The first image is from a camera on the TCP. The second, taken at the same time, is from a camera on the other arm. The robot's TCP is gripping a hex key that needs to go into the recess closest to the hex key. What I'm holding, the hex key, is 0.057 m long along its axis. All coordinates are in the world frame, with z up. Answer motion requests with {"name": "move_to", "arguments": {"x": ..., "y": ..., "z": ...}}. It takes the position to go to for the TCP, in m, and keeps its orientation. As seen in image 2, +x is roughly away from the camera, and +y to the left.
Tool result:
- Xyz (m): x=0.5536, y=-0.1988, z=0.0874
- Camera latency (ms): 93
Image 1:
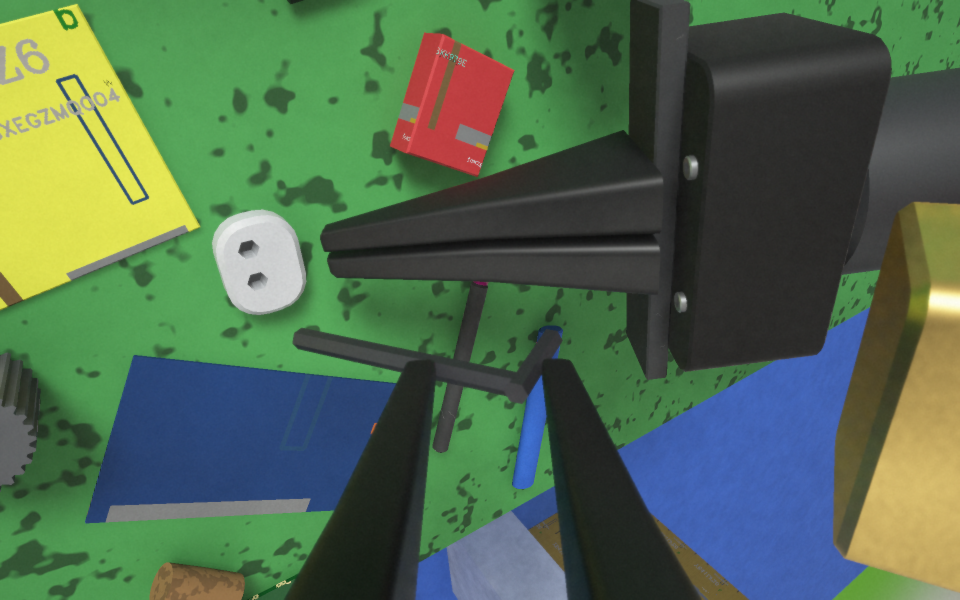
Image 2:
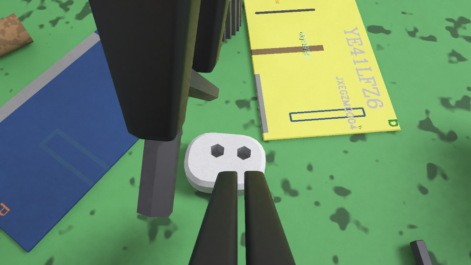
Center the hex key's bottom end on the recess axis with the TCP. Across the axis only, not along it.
{"name": "move_to", "arguments": {"x": 0.5543, "y": -0.1992, "z": 0.0874}}
